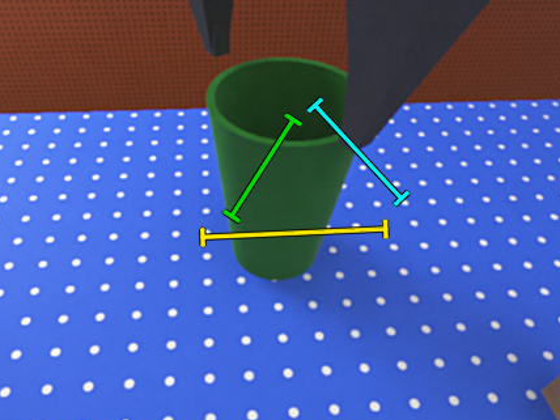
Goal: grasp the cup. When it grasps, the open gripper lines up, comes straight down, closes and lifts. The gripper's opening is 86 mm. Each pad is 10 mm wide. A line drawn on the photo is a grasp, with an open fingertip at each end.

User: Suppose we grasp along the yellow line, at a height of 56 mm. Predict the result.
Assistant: It slips out as the fingers close.
